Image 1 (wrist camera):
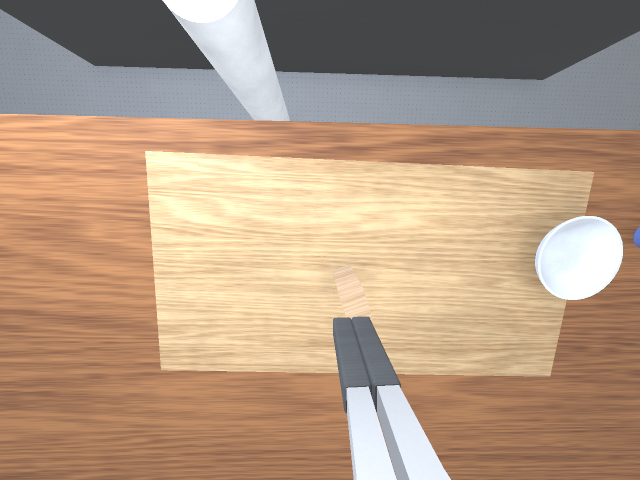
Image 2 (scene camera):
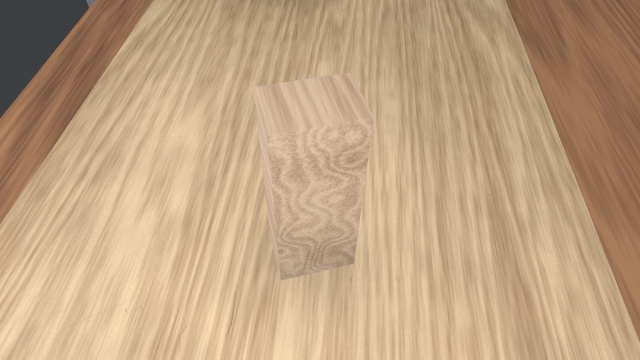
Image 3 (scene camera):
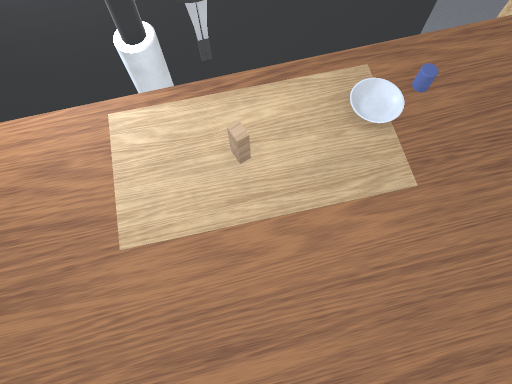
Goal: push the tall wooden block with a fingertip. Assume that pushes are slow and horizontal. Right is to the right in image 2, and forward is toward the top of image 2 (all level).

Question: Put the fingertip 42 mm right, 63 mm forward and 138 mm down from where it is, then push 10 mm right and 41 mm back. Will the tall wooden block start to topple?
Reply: Yes
